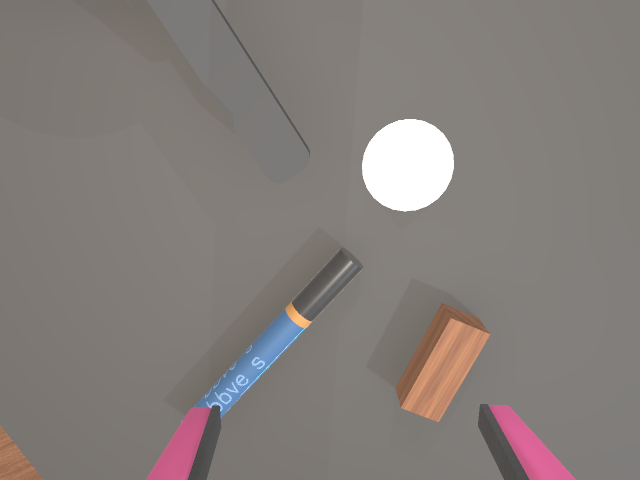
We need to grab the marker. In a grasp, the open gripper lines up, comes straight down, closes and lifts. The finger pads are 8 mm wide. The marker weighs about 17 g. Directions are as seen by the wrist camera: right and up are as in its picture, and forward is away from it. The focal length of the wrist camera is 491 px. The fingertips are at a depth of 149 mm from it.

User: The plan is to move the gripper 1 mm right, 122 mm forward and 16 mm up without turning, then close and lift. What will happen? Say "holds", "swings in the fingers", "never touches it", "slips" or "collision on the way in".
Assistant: holds

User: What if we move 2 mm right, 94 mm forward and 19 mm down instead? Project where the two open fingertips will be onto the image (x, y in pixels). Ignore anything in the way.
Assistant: (263, 386) and (421, 385)

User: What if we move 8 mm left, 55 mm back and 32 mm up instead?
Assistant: (117, 352) and (528, 349)

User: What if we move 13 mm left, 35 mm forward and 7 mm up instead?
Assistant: (204, 364) and (413, 363)

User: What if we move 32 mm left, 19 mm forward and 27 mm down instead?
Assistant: (137, 475) and (365, 473)

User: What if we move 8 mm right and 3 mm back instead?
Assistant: (247, 419) and (509, 417)

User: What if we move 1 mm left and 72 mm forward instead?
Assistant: (250, 358) and (423, 357)
